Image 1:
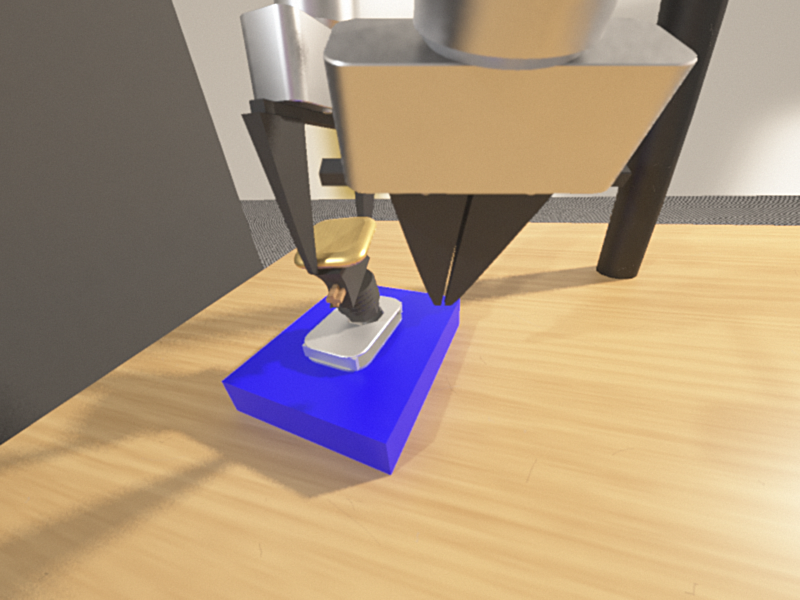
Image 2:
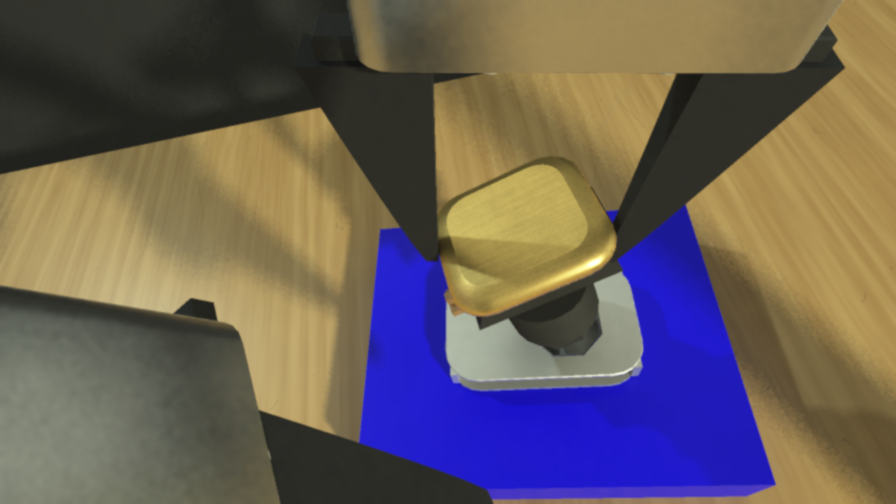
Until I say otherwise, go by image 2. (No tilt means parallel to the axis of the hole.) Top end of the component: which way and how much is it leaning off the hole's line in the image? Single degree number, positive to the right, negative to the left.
-14°

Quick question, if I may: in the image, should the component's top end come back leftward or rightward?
It should come back 14° rightward.

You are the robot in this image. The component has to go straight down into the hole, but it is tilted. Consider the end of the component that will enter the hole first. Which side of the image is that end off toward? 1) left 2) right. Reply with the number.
2

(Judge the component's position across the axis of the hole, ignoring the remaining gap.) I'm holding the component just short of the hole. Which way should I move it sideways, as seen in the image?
Right.

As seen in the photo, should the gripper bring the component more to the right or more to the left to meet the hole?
It should bring it more to the right.

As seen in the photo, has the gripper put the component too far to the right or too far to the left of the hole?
It has put it too far to the left.
